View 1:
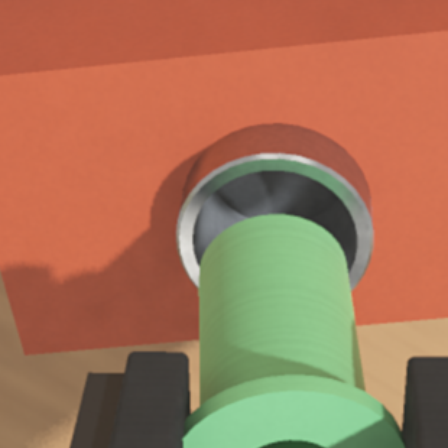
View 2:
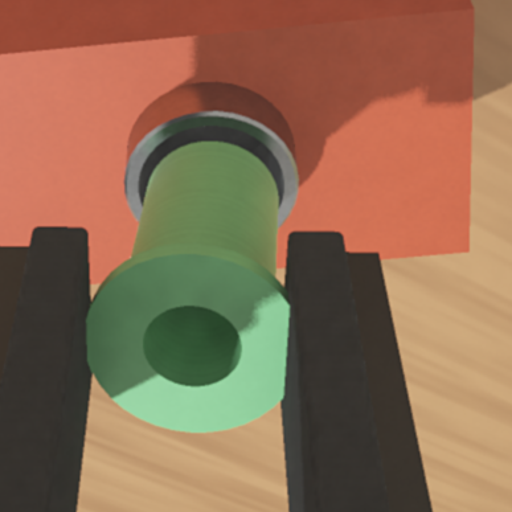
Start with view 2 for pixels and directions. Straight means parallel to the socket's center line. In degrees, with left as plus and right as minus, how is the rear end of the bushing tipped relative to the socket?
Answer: +4°
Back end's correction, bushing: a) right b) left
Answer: a
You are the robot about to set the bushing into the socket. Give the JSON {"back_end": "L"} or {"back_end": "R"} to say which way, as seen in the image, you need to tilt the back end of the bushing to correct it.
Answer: {"back_end": "R"}
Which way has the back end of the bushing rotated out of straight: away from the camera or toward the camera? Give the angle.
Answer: Toward the camera, 6°
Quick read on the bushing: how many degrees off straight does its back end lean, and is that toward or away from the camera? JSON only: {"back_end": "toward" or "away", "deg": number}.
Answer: {"back_end": "toward", "deg": 6}
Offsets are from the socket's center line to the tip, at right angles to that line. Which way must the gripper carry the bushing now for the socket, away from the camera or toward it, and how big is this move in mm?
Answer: Away from the camera, 1.3 mm.
